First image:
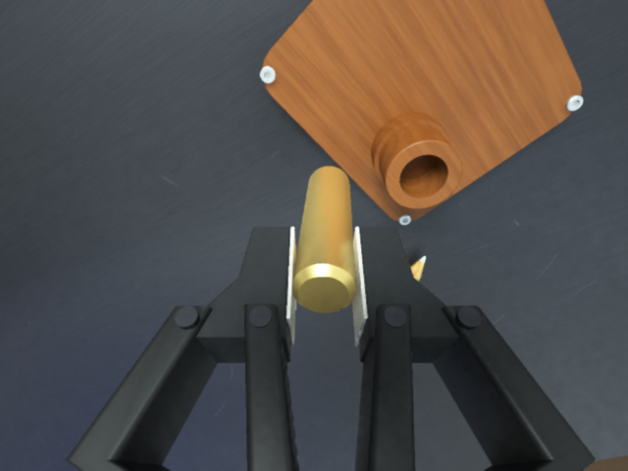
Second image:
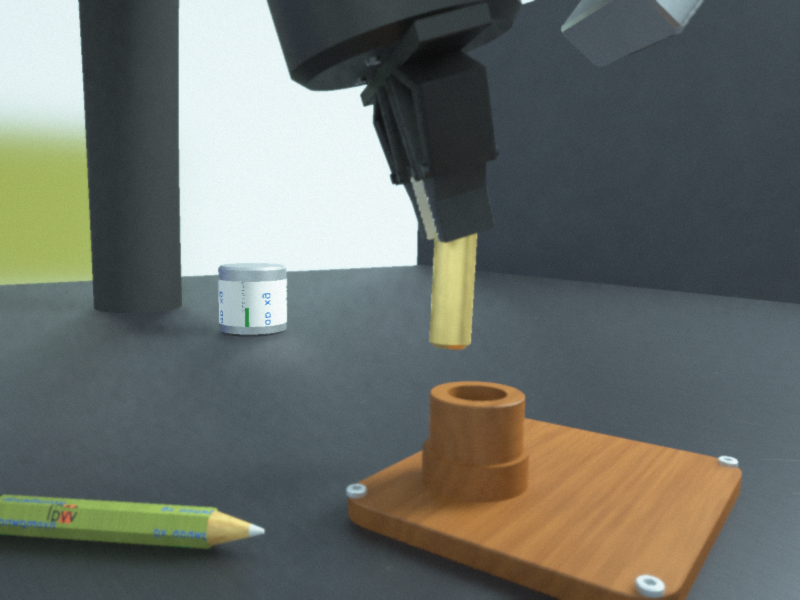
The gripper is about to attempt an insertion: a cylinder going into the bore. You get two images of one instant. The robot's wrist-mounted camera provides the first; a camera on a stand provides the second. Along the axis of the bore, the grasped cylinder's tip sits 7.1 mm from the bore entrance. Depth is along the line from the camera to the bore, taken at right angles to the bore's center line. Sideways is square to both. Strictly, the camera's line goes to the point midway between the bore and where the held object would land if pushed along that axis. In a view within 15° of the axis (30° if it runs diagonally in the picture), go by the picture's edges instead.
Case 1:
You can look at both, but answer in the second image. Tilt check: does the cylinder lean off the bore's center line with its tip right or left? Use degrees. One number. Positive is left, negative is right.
2
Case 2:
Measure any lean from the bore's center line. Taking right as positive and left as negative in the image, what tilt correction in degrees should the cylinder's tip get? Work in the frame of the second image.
2°
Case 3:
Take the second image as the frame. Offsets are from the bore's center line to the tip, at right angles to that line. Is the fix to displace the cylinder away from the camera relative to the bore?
No
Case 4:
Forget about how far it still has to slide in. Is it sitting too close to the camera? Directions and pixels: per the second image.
No
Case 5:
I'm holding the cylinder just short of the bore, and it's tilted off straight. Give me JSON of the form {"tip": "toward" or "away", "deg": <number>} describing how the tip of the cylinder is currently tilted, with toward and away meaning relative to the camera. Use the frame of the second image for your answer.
{"tip": "toward", "deg": 4}
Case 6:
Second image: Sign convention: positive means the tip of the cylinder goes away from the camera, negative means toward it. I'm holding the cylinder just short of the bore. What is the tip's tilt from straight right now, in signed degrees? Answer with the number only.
-4
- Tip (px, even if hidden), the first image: (329, 183)
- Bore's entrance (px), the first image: (423, 177)
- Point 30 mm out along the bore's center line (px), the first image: (447, 218)
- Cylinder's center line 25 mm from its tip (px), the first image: (327, 216)
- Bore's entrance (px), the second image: (477, 392)
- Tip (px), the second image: (449, 347)
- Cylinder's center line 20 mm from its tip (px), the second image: (452, 294)
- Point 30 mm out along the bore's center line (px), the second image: (480, 299)
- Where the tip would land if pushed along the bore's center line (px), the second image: (449, 365)
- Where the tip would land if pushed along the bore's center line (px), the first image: (328, 175)
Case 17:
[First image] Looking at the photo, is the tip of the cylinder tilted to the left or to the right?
To the right.
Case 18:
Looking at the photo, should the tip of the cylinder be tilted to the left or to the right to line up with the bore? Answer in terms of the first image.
To the left.
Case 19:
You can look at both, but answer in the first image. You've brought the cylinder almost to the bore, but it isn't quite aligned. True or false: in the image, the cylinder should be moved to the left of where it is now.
False
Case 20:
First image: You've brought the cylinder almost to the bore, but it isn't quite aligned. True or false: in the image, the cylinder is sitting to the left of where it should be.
True
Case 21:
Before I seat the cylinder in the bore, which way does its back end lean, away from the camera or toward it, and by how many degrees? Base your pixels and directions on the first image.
Toward the camera, by 4 degrees.
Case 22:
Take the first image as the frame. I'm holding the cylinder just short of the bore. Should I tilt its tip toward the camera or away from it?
Toward the camera.
